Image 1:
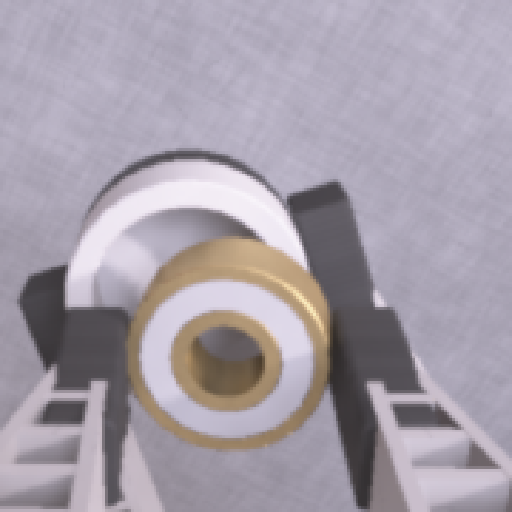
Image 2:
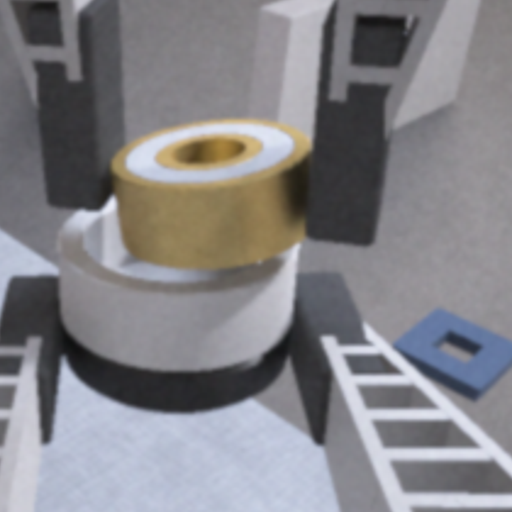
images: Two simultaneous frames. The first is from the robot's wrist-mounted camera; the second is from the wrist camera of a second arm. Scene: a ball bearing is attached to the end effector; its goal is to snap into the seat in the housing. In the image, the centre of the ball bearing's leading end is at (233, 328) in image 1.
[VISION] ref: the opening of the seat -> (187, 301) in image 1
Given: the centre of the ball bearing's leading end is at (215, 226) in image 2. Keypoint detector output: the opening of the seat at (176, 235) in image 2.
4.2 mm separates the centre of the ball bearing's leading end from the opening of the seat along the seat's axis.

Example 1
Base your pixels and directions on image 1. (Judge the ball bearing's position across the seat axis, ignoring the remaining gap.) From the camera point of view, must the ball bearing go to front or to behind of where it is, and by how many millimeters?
To front, 3.6 mm
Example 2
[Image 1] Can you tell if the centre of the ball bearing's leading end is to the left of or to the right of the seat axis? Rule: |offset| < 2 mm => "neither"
Right
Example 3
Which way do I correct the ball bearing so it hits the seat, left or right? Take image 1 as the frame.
left
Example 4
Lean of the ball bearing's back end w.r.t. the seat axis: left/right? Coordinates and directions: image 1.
Left
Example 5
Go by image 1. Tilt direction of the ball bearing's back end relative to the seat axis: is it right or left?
Left
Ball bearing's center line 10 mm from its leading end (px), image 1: (227, 354)
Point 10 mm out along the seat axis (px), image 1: (187, 324)
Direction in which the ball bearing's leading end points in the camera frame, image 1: [0.19, -0.37, 0.91]
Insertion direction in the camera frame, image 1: [0.06, -0.37, 0.93]
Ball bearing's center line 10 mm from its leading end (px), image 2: (209, 168)
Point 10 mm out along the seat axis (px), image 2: (177, 181)
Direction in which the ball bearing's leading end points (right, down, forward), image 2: [0.16, 0.88, 0.44]
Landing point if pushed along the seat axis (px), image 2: (214, 249)
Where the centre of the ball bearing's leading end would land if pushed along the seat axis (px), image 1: (232, 318)
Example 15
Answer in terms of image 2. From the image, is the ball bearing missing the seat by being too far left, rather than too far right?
No
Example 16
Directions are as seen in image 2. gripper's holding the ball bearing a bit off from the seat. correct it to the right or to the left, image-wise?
to the left
